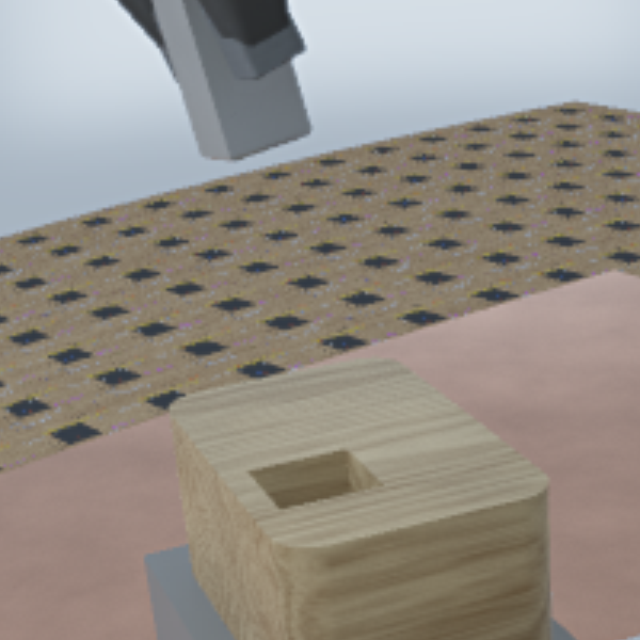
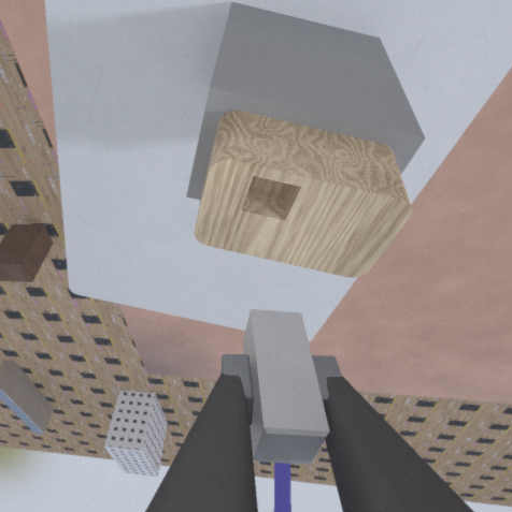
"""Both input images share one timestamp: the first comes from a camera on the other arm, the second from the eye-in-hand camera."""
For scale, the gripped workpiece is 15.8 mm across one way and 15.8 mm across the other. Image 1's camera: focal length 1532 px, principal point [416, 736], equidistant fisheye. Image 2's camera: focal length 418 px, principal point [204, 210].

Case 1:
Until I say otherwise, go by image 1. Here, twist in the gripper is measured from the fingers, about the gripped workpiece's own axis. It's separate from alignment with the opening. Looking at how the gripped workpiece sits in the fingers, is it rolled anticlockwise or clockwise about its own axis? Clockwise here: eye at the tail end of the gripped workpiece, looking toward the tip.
Clockwise
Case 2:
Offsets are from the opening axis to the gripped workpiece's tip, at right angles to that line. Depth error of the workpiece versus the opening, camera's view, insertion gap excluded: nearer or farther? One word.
nearer
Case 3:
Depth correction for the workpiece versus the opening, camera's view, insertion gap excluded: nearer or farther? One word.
farther
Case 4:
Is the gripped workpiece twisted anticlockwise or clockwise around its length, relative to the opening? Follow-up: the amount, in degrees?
Anticlockwise, 5 deg
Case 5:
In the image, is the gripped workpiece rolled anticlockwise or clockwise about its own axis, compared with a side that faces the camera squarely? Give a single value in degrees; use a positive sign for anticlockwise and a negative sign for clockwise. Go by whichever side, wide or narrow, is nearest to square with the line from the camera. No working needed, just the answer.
19
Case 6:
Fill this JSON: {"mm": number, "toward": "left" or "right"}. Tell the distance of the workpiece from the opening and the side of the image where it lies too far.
{"mm": 4.4, "toward": "left"}
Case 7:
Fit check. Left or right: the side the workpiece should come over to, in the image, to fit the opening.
Right
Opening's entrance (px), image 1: [314, 478]
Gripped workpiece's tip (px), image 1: [256, 147]
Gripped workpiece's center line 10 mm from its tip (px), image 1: [241, 94]
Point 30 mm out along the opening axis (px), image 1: [299, 332]
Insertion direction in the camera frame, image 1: [0.06, 0.83, 0.55]
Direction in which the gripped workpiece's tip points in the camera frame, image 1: [0.25, 0.82, 0.52]
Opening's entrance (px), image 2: [270, 199]
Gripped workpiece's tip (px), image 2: [270, 325]
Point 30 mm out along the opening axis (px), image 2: [268, 250]
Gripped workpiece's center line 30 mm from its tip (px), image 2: [285, 417]
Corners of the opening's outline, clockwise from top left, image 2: [253, 175], [301, 186], [285, 220], [241, 210]
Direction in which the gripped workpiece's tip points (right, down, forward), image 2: [0.01, -0.57, 0.82]
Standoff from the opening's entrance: 66.1 mm
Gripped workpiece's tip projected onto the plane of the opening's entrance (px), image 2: [273, 191]
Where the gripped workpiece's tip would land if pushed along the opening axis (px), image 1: [292, 483]
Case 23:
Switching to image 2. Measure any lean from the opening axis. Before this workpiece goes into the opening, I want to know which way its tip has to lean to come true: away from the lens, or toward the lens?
Toward the lens
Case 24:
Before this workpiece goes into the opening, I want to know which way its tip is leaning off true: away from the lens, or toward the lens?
Away from the lens
